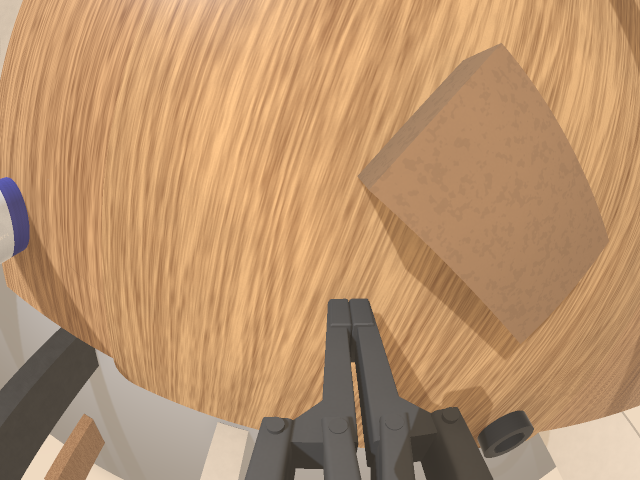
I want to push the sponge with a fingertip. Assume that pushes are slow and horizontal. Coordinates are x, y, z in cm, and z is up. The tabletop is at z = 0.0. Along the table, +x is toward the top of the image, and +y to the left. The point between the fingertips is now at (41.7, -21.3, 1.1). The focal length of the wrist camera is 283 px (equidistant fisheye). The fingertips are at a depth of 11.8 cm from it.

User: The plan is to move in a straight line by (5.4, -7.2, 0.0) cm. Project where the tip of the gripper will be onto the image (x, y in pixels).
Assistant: (518, 200)

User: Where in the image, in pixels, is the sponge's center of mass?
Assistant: (509, 209)

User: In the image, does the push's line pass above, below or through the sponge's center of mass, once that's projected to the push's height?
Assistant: Through it

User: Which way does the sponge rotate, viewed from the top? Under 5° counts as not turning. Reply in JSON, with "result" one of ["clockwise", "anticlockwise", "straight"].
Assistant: {"result": "straight"}

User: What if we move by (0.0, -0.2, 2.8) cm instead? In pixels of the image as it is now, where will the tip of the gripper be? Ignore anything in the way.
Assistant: (359, 365)

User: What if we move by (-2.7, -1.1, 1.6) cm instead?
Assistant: (372, 385)
